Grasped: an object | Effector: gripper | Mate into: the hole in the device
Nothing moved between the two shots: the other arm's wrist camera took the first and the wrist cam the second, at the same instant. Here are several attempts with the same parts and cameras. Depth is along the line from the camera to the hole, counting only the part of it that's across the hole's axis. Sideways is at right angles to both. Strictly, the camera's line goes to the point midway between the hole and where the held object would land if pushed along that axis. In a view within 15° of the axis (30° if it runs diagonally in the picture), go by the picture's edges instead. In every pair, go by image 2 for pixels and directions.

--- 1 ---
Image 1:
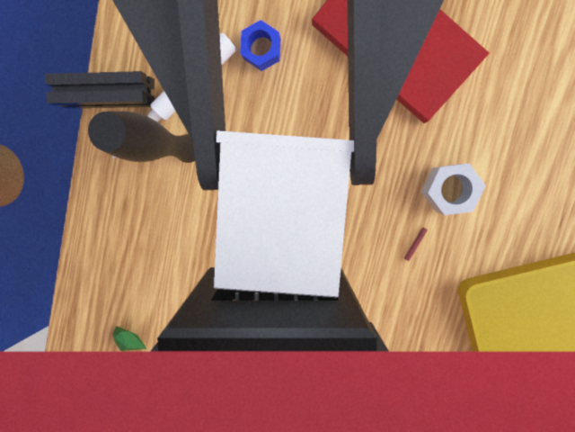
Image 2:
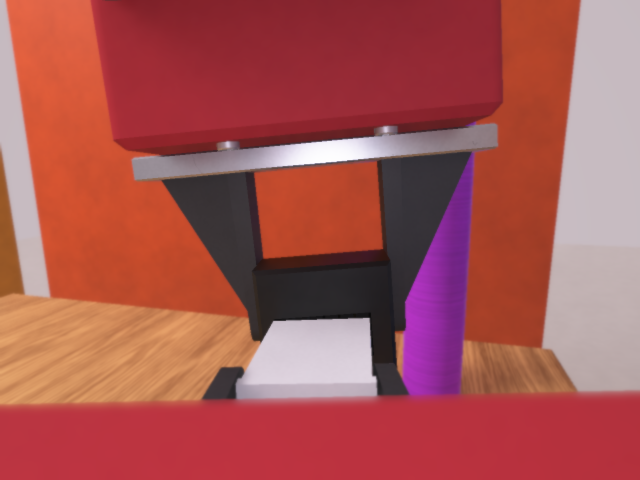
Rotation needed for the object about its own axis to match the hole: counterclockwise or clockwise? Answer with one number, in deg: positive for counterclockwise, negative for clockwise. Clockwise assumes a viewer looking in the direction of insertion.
0.8

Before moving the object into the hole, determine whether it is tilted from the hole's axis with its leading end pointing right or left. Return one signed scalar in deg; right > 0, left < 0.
3.7

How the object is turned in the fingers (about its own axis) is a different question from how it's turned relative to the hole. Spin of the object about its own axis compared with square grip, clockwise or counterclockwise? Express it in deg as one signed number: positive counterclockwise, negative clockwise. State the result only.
3.1

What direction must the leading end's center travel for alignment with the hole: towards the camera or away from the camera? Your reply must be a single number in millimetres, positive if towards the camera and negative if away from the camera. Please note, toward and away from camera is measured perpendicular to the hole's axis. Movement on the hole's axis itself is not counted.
0.1

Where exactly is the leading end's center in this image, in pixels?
[322, 339]

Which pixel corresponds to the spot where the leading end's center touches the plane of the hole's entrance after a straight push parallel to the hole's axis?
[322, 337]

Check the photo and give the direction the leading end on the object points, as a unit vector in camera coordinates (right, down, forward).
[0.11, -0.19, 0.98]

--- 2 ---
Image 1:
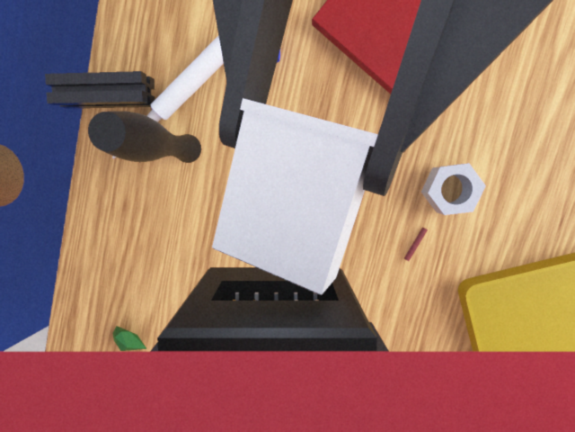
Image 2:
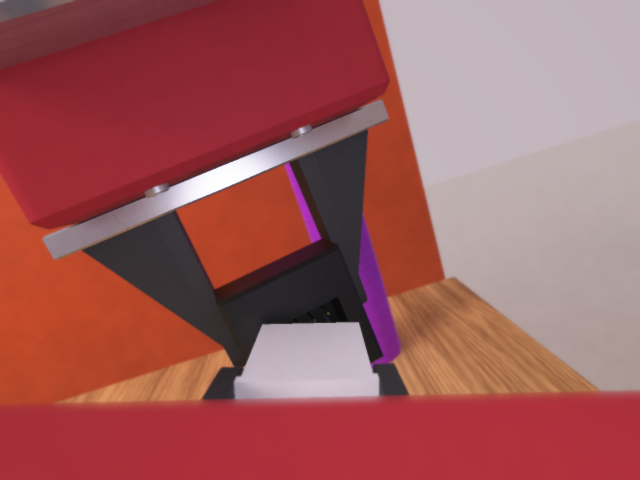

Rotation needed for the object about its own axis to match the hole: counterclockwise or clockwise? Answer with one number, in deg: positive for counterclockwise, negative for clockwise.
21.5

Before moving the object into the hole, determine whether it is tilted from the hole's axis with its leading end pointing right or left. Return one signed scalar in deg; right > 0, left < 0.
16.1

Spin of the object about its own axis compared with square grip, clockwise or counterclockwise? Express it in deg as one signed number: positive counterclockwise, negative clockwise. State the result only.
0.0

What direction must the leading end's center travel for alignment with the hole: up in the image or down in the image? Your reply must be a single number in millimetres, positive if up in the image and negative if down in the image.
-0.1

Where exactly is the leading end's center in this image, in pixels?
[311, 343]

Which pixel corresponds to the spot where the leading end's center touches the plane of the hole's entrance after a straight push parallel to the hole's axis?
[305, 336]

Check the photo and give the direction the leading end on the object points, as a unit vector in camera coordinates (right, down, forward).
[0.00, -0.14, 0.99]

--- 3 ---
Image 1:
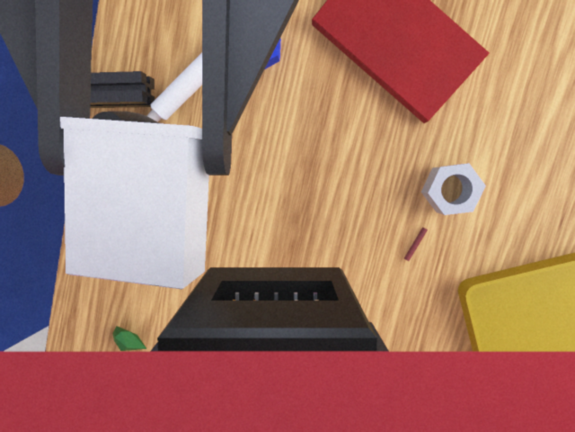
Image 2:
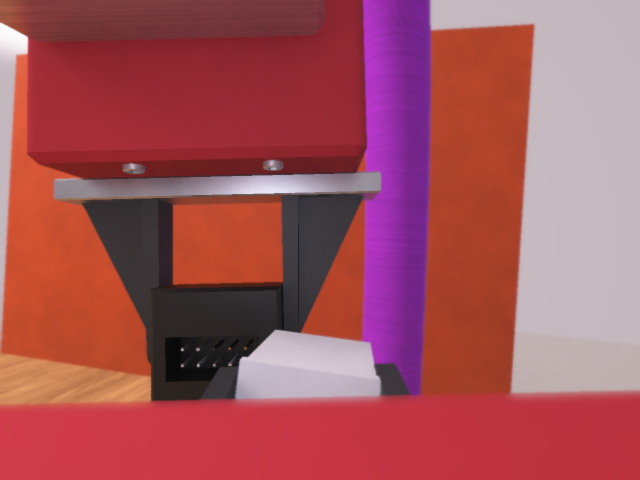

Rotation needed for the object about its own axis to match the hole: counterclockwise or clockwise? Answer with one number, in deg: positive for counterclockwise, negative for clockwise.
8.2

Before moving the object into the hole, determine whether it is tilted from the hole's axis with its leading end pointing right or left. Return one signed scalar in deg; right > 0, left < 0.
3.9

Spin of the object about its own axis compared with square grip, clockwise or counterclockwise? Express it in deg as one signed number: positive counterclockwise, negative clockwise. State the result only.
-8.2

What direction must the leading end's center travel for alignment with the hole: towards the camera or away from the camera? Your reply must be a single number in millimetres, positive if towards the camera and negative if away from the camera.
-14.4

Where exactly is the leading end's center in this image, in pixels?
[319, 357]

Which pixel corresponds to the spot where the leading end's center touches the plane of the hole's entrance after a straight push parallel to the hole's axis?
[319, 353]

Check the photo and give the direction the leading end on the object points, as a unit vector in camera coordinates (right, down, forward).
[0.08, 0.03, 1.00]

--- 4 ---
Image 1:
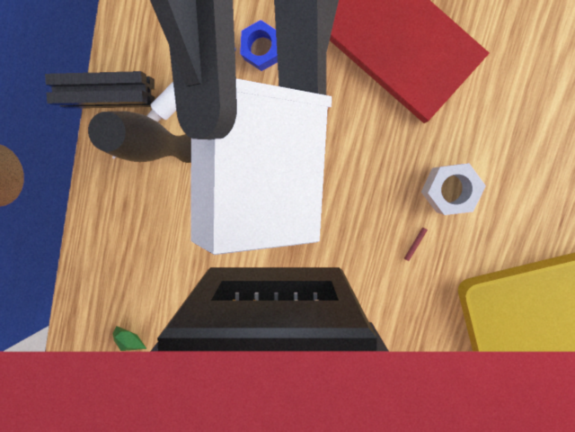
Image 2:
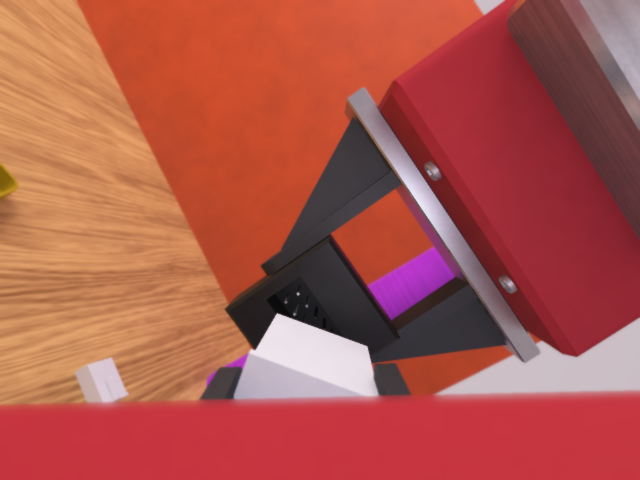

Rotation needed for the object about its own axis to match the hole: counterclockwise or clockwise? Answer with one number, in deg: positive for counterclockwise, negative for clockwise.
-35.3

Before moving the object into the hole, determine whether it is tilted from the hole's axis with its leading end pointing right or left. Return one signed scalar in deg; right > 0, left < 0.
1.5

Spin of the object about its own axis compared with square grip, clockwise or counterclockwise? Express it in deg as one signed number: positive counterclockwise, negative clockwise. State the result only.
-21.2

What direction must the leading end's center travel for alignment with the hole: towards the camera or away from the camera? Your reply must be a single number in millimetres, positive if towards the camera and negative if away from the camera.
3.1

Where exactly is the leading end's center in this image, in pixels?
[314, 349]

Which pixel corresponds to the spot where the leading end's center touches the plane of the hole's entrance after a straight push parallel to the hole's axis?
[315, 335]

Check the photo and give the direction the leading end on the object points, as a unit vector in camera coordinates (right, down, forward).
[0.04, -0.07, 1.00]

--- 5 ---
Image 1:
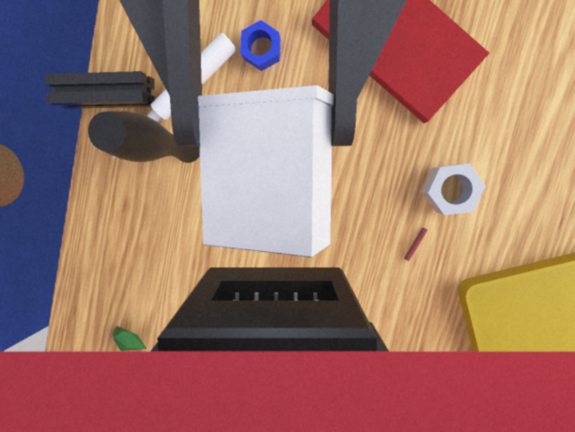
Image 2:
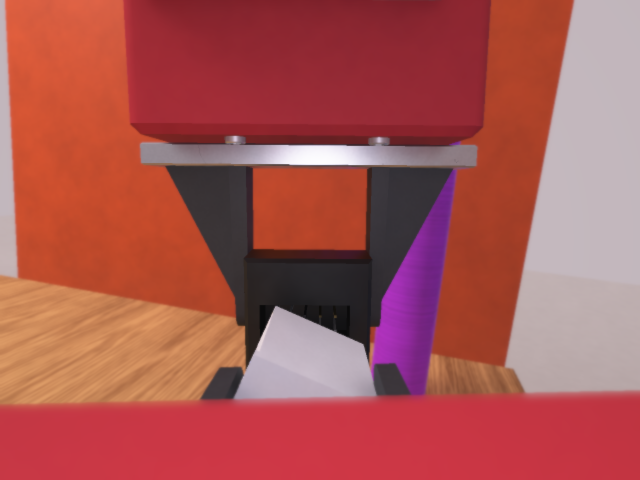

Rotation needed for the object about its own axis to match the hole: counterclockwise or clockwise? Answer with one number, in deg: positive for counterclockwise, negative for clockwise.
24.1

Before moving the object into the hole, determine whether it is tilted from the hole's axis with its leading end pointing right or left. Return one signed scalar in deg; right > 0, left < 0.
0.0

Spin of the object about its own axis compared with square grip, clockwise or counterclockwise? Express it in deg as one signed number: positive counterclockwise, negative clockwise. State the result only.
-26.0

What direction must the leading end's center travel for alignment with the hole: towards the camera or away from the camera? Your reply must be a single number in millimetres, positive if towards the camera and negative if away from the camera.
1.2

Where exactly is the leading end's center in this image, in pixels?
[310, 343]

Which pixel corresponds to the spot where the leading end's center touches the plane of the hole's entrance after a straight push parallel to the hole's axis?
[311, 330]

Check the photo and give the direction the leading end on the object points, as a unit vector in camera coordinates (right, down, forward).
[0.00, -0.14, 0.99]

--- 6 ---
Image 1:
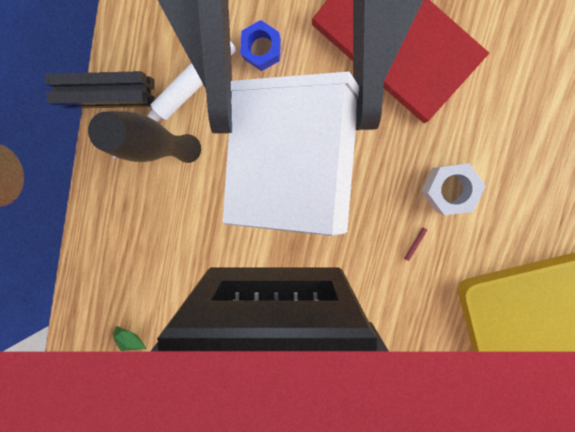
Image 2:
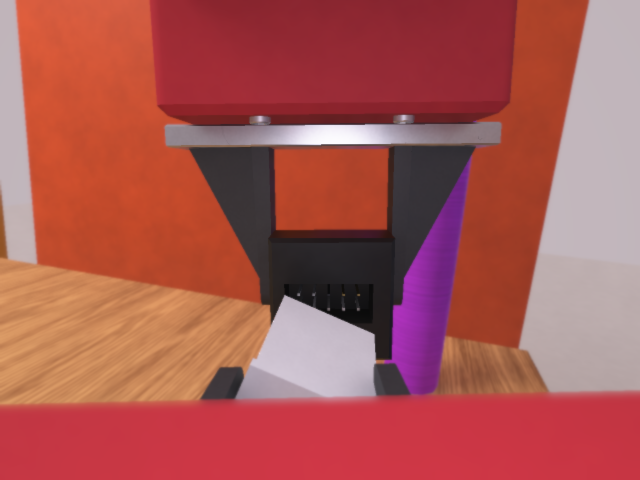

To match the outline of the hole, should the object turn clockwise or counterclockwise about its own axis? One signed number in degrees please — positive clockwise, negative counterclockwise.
-24.0

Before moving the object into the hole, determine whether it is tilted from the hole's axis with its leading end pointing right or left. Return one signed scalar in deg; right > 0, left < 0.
4.2

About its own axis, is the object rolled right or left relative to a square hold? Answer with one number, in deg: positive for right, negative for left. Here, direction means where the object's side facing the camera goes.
24.6

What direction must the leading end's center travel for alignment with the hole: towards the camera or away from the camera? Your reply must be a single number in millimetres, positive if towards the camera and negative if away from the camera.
3.0

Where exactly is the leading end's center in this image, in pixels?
[321, 331]

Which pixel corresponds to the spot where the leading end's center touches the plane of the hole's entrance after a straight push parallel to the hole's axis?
[321, 314]

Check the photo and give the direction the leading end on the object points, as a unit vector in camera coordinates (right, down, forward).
[0.10, -0.29, 0.95]
